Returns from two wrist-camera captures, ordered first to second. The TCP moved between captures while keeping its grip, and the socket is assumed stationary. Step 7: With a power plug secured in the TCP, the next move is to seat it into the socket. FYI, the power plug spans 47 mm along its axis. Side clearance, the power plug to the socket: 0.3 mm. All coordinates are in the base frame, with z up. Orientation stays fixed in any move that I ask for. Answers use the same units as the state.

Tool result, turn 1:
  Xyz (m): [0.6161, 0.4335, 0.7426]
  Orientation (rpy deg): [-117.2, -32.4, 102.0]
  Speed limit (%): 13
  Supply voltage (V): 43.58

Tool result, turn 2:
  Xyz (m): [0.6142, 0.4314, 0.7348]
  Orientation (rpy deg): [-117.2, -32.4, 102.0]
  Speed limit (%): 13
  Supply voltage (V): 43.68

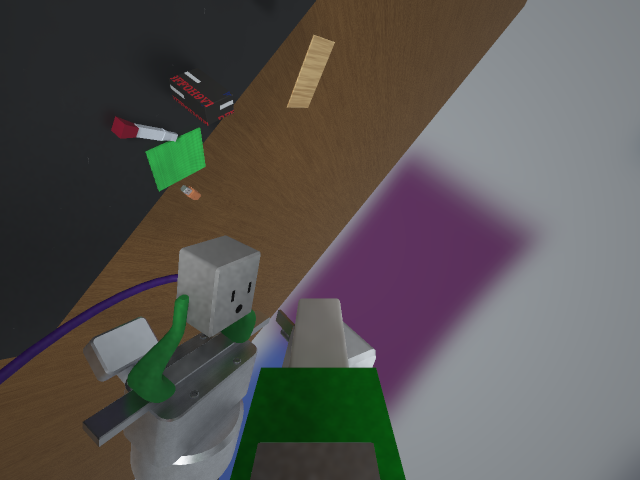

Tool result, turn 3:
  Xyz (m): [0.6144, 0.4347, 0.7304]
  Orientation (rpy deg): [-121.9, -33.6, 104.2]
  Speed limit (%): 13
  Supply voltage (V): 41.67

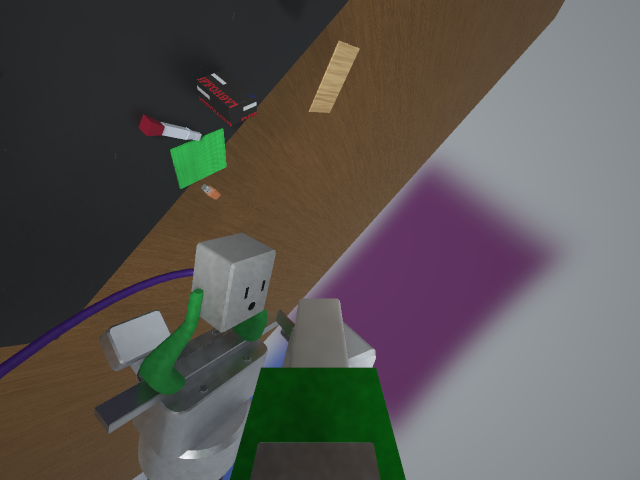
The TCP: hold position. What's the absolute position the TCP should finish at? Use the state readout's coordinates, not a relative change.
[0.6144, 0.4347, 0.7304]

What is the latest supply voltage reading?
41.67 V
